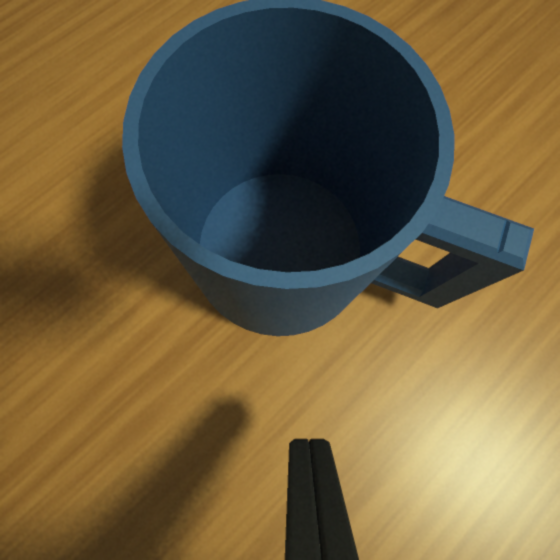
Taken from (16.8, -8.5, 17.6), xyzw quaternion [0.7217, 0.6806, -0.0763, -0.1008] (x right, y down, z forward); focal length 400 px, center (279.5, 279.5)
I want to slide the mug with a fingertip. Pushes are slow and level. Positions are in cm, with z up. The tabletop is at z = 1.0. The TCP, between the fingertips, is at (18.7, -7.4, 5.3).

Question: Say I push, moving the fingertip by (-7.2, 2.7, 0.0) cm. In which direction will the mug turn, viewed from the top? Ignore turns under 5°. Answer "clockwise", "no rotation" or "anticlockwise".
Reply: anticlockwise

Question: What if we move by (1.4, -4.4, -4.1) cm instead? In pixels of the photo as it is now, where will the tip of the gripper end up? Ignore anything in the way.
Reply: (184, 478)

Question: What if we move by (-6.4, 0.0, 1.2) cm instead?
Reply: (295, 226)

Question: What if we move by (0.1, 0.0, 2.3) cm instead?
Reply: (317, 467)
